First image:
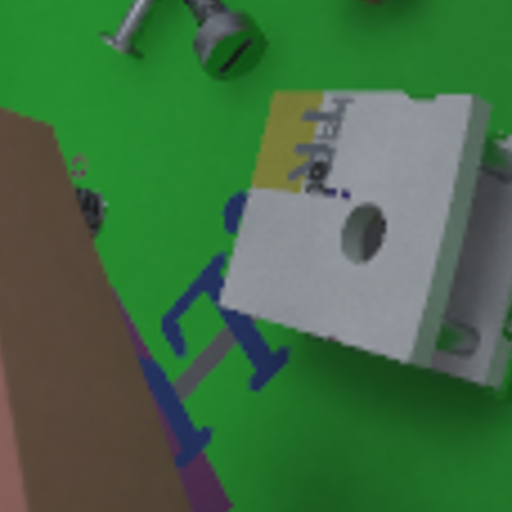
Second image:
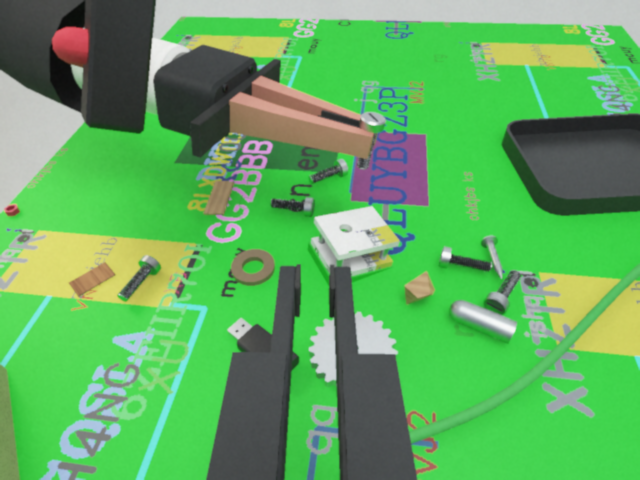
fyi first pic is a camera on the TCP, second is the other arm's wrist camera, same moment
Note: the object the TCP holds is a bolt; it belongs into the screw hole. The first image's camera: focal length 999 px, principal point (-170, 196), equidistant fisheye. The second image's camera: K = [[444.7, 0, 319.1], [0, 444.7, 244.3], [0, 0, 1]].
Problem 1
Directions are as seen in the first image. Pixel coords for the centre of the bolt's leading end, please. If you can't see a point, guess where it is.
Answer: (90, 220)
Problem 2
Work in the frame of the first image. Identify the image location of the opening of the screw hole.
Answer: (362, 233)
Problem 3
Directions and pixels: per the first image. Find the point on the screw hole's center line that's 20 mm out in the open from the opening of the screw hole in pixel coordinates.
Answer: (270, 198)
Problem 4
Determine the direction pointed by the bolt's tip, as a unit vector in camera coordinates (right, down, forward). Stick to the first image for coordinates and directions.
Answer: [0.93, 0.27, 0.27]
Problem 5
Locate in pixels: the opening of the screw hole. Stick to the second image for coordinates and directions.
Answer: (345, 228)
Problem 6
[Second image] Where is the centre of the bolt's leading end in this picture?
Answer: (362, 166)
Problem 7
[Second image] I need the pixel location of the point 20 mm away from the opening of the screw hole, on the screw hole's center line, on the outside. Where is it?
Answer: (350, 205)
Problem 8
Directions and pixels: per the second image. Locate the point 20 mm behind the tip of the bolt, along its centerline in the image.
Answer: (368, 138)
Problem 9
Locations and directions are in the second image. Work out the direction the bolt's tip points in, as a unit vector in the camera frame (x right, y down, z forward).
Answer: [-0.12, 0.73, 0.68]
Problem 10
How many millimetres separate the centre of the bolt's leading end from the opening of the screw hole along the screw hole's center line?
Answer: 42.3 mm
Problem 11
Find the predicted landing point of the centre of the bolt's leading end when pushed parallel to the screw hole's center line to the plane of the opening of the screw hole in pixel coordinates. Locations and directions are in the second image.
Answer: (351, 216)
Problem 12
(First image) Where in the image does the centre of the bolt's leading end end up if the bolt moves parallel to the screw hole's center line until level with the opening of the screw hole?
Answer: (305, 288)
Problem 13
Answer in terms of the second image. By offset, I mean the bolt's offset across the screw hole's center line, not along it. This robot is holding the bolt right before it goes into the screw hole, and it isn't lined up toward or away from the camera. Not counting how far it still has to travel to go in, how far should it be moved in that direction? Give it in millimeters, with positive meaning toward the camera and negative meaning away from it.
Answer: +13.7 mm
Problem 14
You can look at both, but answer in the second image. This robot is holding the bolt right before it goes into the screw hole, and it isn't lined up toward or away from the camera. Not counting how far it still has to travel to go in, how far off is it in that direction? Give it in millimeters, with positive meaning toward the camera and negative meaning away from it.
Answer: -13.7 mm
